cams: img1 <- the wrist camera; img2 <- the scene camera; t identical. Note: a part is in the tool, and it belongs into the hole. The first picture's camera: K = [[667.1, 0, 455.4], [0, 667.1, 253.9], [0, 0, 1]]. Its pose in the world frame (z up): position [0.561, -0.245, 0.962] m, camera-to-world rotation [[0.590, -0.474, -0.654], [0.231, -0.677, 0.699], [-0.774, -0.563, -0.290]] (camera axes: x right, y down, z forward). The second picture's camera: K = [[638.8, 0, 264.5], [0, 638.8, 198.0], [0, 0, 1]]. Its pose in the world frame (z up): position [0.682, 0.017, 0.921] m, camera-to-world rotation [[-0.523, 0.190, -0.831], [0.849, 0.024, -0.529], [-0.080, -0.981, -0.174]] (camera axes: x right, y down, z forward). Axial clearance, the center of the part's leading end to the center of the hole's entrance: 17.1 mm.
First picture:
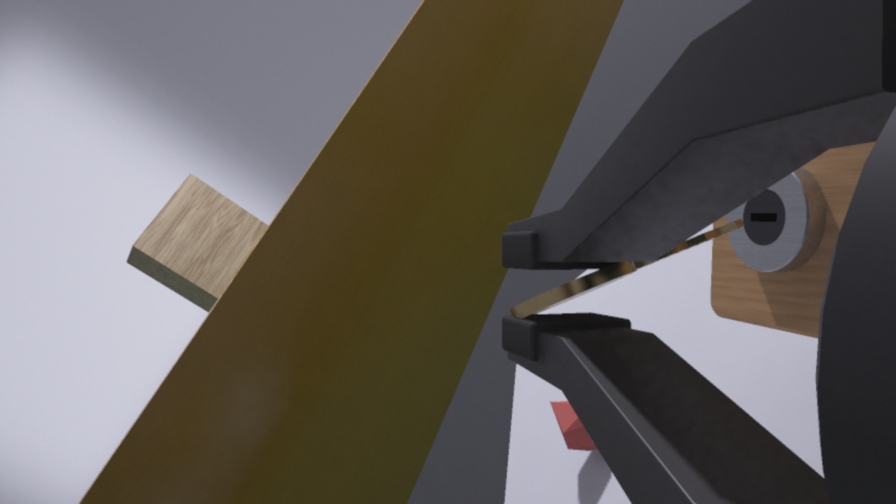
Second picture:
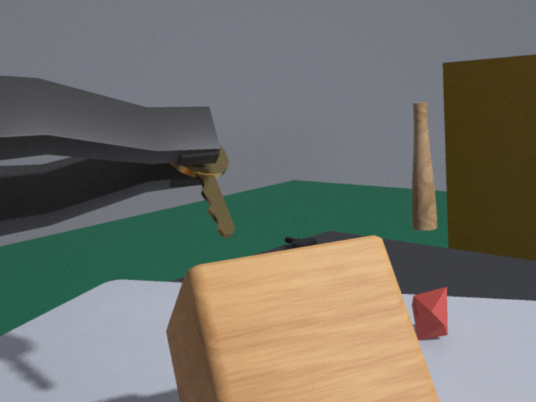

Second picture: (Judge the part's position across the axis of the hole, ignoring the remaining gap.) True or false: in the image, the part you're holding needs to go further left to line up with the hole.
False

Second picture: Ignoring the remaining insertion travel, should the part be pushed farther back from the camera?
Yes.

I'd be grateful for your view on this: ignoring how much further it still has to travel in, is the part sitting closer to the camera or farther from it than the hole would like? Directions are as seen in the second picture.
closer

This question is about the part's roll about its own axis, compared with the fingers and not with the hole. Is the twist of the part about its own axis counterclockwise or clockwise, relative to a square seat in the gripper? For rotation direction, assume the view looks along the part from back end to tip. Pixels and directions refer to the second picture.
Counterclockwise

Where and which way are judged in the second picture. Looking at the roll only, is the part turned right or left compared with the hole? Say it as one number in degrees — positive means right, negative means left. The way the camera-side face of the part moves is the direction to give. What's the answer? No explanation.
18

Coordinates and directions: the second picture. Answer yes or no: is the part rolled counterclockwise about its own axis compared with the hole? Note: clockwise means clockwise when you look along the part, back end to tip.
Yes

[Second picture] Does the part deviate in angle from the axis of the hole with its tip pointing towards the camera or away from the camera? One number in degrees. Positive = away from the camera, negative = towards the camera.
-18
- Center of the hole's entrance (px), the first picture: (763, 217)
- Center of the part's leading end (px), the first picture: (739, 223)
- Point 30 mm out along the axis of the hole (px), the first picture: (664, 215)
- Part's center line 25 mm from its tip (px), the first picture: (652, 258)
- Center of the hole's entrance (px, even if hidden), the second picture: (268, 273)
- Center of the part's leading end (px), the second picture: (226, 236)
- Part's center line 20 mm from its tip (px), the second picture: (212, 197)
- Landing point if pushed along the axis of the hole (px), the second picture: (237, 280)
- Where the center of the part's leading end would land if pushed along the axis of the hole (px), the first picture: (797, 224)

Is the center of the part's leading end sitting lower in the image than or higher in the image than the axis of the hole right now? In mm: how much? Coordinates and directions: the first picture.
1.6 mm lower

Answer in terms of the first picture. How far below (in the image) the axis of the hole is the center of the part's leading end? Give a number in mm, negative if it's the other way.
1.6
